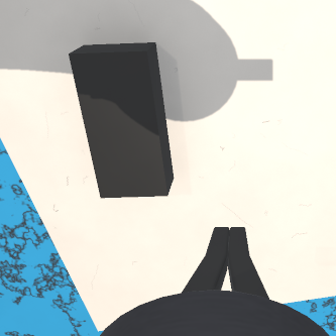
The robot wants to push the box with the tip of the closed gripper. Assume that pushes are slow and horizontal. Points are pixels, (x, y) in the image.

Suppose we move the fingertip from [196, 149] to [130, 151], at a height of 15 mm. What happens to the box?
It slides, and turns clockwise by about 30° (seen from above).
